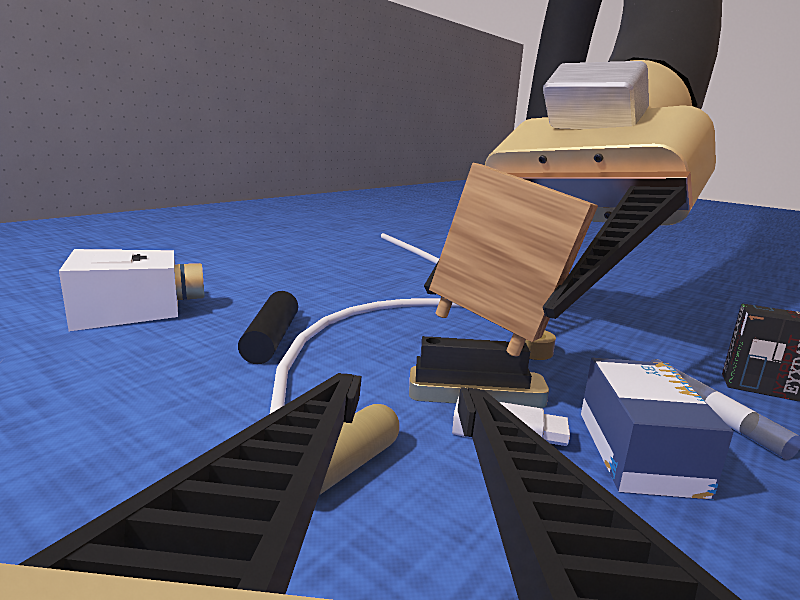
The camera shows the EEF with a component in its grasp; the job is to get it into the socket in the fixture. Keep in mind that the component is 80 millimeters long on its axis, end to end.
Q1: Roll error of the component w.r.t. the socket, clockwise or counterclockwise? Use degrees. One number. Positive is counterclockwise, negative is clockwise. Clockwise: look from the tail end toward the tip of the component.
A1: -33

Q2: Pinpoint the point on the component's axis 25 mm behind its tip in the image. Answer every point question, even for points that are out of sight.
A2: (492, 290)

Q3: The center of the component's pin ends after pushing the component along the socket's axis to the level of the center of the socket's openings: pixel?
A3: (474, 343)

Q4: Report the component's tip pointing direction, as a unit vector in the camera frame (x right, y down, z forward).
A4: [-0.30, 0.90, 0.31]

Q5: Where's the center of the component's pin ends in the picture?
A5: (475, 334)

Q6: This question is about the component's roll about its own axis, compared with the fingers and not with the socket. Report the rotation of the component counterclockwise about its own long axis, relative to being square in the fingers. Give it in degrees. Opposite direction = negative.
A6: +11

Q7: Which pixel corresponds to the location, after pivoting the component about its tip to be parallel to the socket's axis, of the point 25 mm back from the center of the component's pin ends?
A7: (480, 287)

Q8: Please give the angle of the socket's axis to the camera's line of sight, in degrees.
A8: 67

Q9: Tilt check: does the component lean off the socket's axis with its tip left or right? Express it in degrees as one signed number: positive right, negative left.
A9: -14

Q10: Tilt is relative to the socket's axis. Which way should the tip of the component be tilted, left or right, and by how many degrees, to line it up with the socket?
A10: Right, 14 degrees

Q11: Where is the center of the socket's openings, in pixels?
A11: (475, 343)
